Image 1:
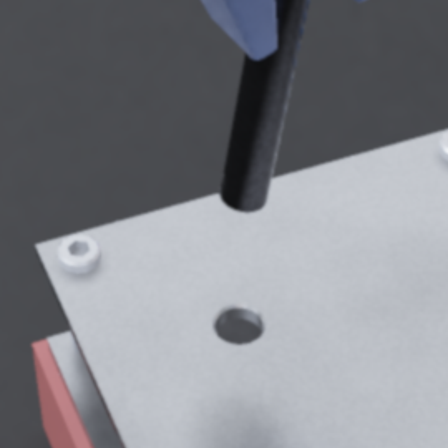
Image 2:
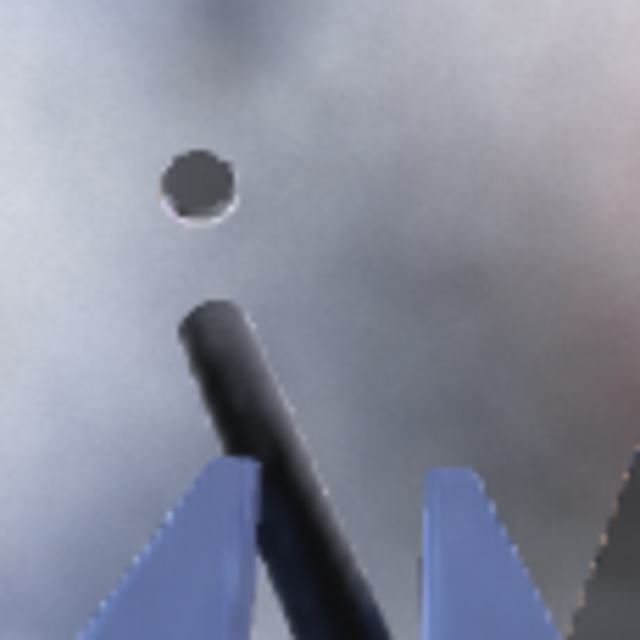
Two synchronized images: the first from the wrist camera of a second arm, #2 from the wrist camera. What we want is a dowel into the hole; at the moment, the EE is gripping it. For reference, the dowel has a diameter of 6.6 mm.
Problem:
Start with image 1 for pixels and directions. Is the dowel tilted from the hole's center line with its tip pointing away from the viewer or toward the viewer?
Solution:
Toward

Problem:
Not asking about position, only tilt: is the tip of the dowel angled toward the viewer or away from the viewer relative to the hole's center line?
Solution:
Toward

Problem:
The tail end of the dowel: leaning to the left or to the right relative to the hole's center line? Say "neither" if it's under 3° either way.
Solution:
Right
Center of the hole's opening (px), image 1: (239, 324)
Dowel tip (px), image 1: (243, 196)
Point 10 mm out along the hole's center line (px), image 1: (240, 279)
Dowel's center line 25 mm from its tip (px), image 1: (273, 43)
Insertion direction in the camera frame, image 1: [-0.01, 0.62, 0.79]
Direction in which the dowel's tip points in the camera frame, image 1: [-0.14, 0.68, 0.72]
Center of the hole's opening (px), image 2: (199, 189)
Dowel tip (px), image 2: (214, 333)
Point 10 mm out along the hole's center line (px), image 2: (204, 238)
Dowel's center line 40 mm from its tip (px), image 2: (333, 619)
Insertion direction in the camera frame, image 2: [-0.12, -0.66, 0.74]
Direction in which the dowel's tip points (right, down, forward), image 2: [-0.27, -0.65, 0.71]
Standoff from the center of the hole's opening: 26.9 mm
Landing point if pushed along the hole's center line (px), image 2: (199, 190)
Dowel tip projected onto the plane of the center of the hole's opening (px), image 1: (239, 324)
